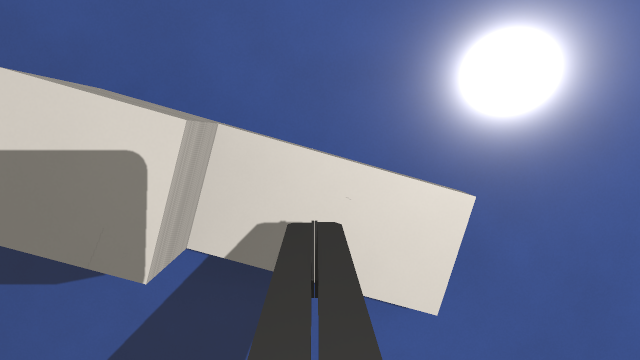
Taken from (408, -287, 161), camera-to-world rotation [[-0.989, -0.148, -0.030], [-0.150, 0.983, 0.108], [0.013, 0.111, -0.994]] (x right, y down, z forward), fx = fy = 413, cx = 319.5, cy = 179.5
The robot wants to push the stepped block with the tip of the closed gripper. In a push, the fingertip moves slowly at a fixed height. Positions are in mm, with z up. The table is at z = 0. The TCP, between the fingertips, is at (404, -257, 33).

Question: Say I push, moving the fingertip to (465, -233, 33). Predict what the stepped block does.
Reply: It slides, and turns clockwise by about 20° (seen from above).
